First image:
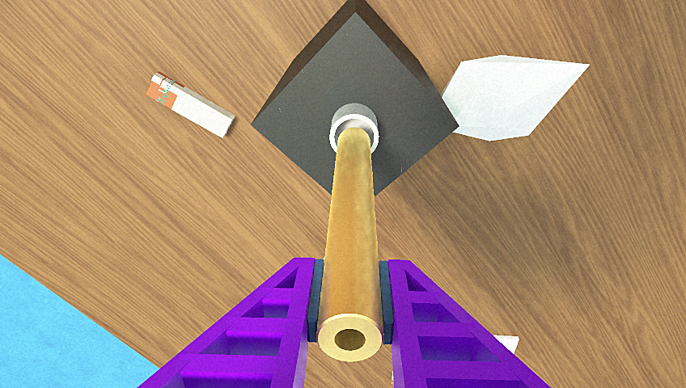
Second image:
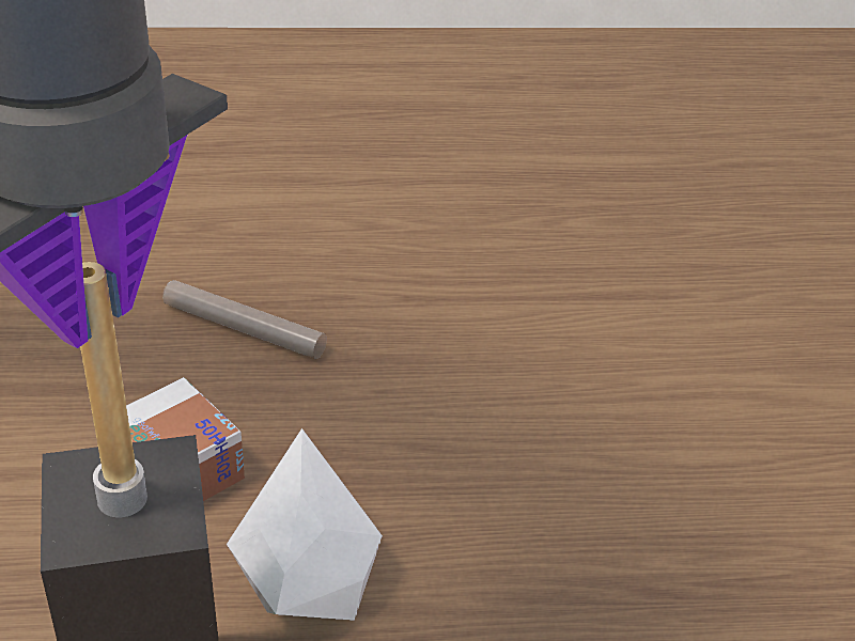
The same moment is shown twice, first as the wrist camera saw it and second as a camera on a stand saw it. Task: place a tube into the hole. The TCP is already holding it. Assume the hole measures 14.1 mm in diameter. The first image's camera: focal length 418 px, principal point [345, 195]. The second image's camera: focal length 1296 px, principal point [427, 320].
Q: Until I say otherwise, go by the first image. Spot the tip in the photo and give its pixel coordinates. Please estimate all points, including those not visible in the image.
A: [353, 142]

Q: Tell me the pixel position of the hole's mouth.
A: [354, 137]

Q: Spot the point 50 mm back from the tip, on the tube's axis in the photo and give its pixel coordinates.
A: [352, 219]

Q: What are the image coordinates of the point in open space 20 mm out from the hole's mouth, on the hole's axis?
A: [353, 161]

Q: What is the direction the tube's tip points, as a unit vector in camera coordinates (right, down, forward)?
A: [0.02, -0.49, 0.87]

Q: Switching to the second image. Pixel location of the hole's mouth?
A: [118, 474]

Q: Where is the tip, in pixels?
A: [119, 471]

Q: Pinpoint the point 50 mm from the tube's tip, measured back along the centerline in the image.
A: [101, 364]

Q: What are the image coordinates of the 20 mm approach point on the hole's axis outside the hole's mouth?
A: [111, 433]

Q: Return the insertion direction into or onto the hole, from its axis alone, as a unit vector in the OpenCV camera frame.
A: [-0.04, 0.77, 0.64]

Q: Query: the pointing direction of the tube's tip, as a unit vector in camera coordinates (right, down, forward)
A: [-0.04, 0.77, 0.64]

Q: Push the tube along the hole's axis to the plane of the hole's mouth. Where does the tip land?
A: [120, 475]

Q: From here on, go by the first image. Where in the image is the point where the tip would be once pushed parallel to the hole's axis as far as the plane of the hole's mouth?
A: [353, 140]

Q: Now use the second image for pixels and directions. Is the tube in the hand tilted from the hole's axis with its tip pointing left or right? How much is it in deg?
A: 0°

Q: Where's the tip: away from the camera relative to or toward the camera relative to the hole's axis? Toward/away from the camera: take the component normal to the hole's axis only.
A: Toward

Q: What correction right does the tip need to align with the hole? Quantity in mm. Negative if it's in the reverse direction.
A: -1

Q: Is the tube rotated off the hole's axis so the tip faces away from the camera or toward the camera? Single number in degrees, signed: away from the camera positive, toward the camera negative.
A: 0

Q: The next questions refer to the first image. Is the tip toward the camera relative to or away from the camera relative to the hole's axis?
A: Away
